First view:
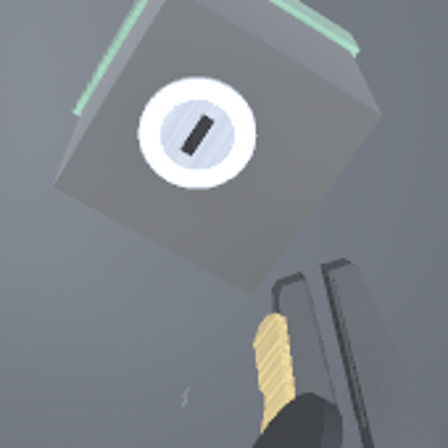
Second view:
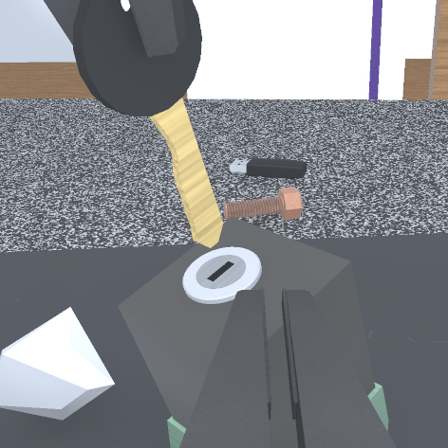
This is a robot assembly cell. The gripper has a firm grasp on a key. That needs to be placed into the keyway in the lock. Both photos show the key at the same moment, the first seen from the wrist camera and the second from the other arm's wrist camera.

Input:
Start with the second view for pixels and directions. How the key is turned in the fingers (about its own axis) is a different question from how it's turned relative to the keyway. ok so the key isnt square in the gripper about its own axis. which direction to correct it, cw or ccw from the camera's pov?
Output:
ccw
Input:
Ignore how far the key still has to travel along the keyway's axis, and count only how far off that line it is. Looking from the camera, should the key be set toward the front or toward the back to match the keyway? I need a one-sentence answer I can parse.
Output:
It should be set toward the back.
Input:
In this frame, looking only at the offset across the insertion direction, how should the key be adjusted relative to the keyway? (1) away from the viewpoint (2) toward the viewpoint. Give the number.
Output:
1
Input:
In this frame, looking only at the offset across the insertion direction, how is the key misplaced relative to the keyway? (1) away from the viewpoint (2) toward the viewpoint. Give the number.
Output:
2
